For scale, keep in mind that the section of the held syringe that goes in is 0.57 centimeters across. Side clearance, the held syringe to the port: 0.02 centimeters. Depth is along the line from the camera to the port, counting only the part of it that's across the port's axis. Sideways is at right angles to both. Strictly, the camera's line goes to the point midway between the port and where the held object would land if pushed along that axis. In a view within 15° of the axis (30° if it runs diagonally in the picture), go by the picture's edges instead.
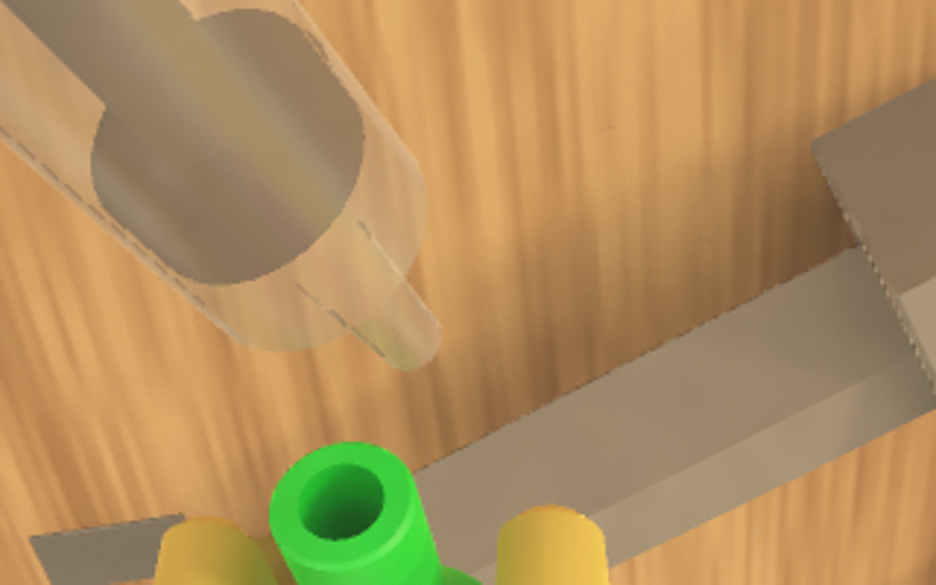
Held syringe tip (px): (412, 341)
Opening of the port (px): (340, 501)
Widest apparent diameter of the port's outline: 89 px
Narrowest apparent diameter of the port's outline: 74 px
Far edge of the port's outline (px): (330, 466)
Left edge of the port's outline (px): (298, 515)
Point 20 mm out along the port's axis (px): (263, 306)
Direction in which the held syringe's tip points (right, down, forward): [0.23, 0.37, 0.90]
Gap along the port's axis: 0.11 cm
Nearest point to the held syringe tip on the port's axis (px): (337, 492)

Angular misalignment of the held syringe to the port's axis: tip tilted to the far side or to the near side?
Far side

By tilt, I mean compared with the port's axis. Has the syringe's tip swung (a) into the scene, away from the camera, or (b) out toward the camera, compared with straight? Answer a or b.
a

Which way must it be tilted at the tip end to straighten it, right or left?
left

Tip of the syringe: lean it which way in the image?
Left

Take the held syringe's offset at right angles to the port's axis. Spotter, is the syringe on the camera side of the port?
No

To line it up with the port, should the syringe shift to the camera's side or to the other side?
the camera's side

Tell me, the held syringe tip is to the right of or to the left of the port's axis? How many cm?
Right, 0.81 cm
